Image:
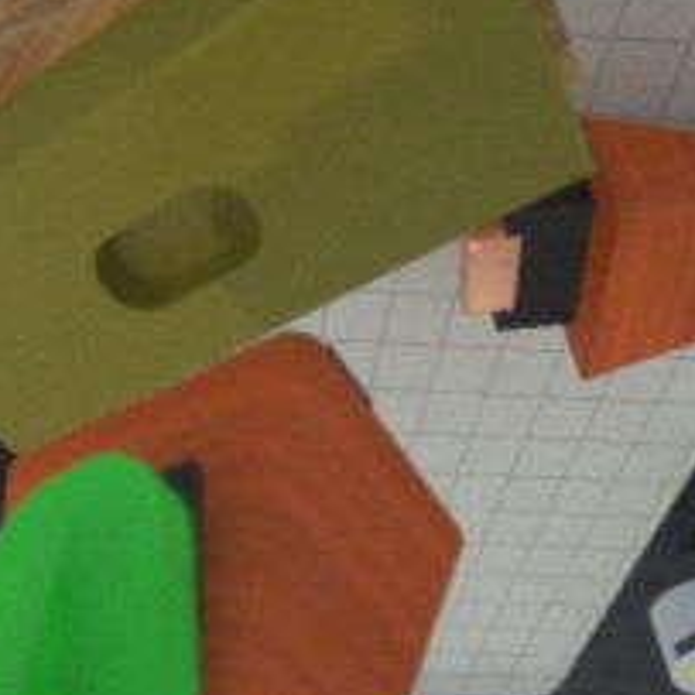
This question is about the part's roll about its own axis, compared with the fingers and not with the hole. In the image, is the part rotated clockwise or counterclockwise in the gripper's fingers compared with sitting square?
counterclockwise
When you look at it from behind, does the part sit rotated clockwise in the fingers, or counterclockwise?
counterclockwise
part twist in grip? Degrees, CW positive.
-3.4°
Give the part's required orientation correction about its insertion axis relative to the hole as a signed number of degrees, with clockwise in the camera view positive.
3.1°
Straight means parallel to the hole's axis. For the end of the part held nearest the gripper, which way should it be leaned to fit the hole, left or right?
right
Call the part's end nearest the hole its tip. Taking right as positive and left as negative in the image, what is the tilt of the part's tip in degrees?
8.9°
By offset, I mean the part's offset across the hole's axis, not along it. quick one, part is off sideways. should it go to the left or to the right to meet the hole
to the left
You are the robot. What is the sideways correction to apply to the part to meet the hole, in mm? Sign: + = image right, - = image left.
-12.1 mm
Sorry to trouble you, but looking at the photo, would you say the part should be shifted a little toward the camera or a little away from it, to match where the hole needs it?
toward
